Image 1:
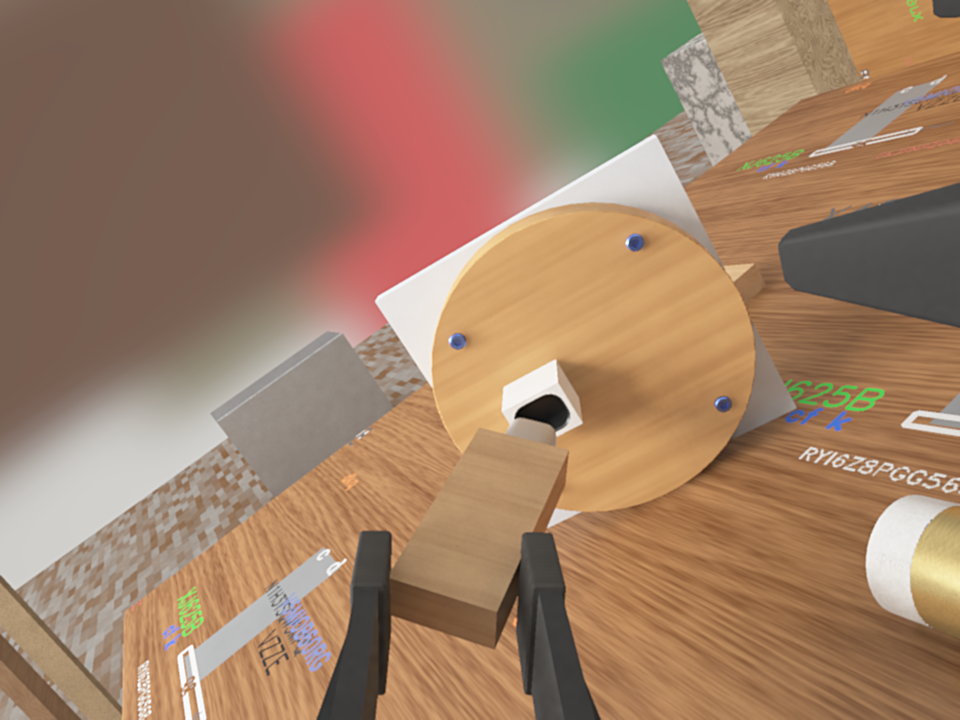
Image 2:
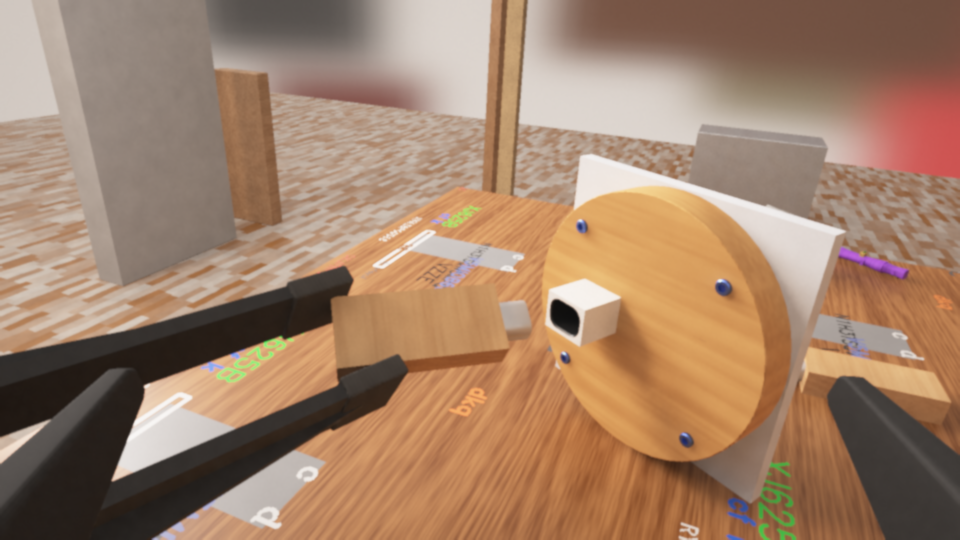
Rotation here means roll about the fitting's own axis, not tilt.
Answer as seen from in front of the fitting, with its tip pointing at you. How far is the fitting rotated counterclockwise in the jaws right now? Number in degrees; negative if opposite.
-1.5

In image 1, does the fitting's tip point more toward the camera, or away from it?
Away

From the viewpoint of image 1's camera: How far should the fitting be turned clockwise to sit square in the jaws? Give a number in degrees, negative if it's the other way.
1.5
